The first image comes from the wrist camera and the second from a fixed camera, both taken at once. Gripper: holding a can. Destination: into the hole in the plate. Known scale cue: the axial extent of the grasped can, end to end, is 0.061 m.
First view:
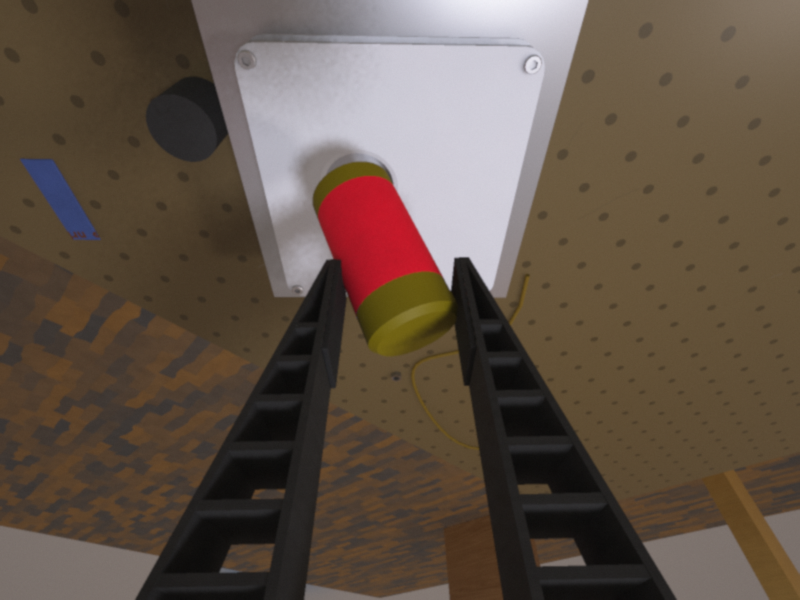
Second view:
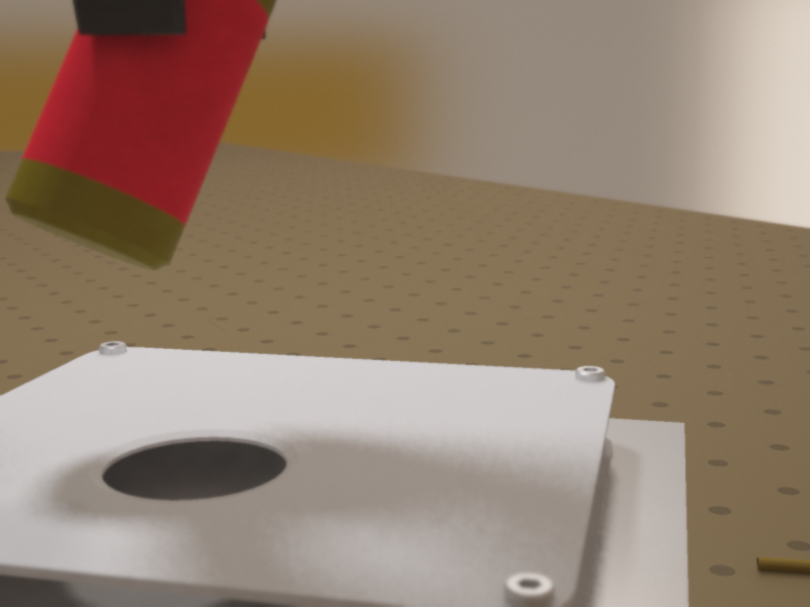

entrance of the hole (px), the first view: [359, 187]
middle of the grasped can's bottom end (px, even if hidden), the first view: [350, 191]
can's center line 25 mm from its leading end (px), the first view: [374, 243]
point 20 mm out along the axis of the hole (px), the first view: [356, 210]
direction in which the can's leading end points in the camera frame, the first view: [-0.38, -0.82, 0.44]
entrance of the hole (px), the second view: [195, 461]
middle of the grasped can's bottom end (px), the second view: [84, 242]
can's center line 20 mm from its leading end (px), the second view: [129, 135]
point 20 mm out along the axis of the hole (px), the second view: [190, 350]
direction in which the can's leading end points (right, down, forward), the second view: [-0.35, 0.93, -0.11]
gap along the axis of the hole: 38.0 mm
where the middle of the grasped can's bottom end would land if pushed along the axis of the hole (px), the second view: [99, 453]
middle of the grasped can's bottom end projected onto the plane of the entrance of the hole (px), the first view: [357, 147]
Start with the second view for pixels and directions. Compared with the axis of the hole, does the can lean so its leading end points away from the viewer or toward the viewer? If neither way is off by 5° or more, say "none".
toward
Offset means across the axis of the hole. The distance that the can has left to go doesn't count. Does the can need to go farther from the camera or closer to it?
Closer to the camera, by 8.6 mm.
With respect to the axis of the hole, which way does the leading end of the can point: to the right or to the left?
left
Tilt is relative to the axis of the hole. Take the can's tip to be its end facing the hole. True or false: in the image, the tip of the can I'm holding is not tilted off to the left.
False
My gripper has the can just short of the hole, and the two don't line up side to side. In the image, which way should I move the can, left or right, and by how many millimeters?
Right, 16.4 mm
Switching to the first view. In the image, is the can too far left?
Yes
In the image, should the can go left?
No
